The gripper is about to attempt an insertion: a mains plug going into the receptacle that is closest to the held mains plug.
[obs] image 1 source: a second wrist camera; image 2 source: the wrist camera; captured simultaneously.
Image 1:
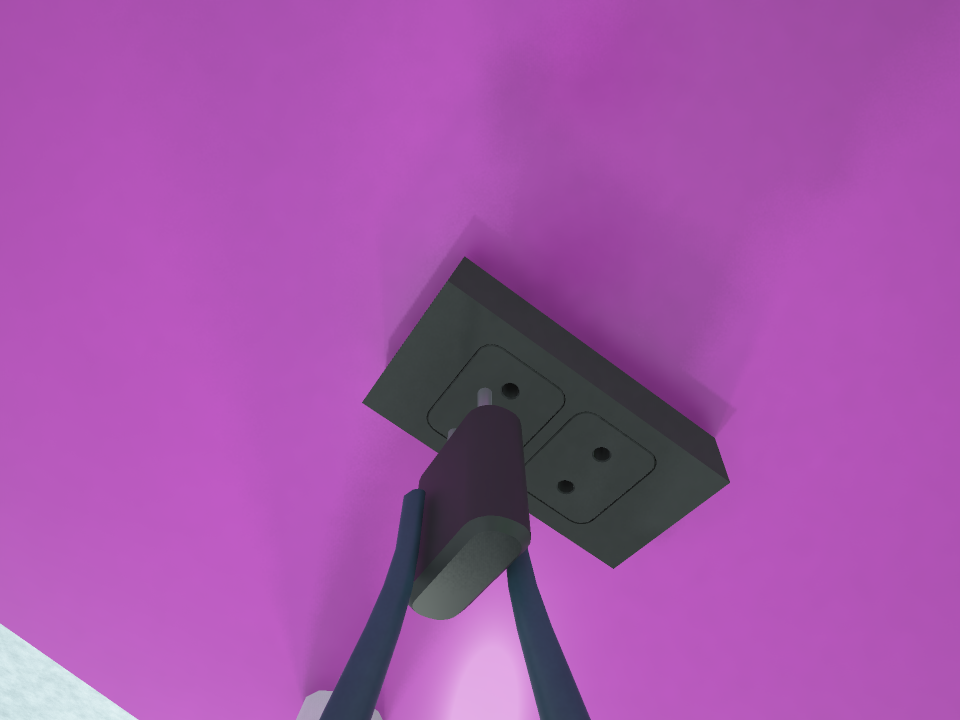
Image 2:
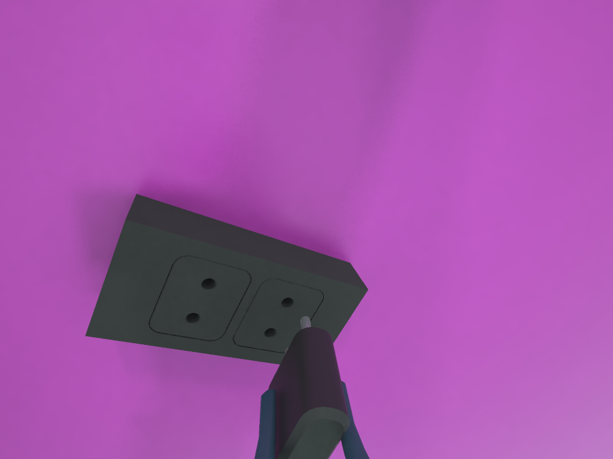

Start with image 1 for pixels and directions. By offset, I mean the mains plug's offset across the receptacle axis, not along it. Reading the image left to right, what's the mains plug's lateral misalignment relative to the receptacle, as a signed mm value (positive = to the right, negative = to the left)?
-7.1 mm
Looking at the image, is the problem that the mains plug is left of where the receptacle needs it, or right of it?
It's left of it.
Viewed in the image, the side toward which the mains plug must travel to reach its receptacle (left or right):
Right
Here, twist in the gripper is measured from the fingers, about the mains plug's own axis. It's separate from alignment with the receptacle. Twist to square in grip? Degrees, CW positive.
-30°
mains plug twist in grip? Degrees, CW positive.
+30°
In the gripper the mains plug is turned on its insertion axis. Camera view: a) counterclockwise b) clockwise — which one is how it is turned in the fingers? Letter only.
b
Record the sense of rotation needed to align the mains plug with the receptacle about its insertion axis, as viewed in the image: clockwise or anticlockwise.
clockwise
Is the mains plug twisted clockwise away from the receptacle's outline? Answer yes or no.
No
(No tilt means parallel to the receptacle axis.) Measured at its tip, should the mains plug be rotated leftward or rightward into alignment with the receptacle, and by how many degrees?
Rightward, 11°
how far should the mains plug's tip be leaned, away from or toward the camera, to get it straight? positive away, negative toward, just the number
+4°
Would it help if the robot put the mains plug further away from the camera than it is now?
Yes
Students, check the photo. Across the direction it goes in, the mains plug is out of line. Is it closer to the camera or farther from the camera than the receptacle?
Closer
